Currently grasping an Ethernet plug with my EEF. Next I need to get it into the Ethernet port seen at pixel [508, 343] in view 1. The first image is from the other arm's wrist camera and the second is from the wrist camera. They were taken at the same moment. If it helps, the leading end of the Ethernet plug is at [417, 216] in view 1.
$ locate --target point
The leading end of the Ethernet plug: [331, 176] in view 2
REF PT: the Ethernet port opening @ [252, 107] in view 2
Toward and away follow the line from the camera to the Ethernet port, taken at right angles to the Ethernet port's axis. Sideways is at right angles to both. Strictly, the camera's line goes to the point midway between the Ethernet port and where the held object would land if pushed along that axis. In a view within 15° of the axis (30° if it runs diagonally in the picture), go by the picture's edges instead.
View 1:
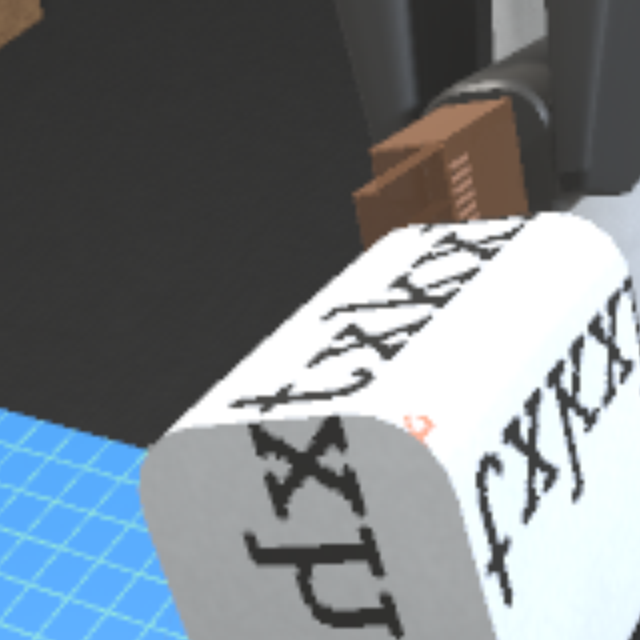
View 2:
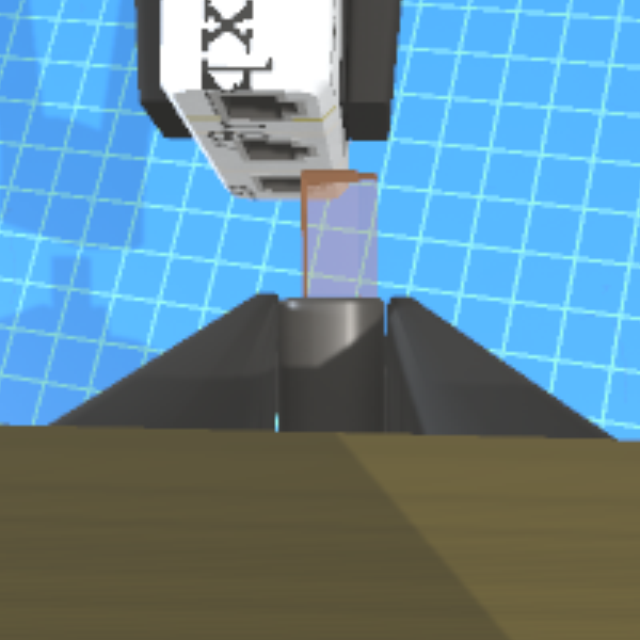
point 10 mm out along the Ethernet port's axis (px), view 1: [555, 290]
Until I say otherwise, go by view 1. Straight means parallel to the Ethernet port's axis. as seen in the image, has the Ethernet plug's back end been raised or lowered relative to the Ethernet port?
it's been lowered.
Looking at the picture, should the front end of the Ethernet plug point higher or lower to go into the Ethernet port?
lower
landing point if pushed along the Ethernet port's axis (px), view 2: [333, 93]
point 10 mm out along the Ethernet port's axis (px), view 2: [250, 185]
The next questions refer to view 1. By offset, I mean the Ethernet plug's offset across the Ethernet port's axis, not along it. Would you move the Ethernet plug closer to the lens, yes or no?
Yes
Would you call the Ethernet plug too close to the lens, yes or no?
No
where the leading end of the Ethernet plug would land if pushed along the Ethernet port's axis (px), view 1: [361, 265]
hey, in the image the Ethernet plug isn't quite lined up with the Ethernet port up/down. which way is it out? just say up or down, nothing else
up
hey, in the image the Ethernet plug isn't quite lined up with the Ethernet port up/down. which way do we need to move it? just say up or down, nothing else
down
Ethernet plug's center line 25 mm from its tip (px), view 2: [332, 383]
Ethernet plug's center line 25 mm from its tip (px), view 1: [527, 138]
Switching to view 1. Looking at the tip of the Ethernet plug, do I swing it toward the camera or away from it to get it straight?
Away
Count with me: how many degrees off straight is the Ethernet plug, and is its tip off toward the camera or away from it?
3 degrees, toward the camera.
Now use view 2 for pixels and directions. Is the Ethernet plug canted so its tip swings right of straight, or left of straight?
Left
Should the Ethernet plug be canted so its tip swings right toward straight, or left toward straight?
Right
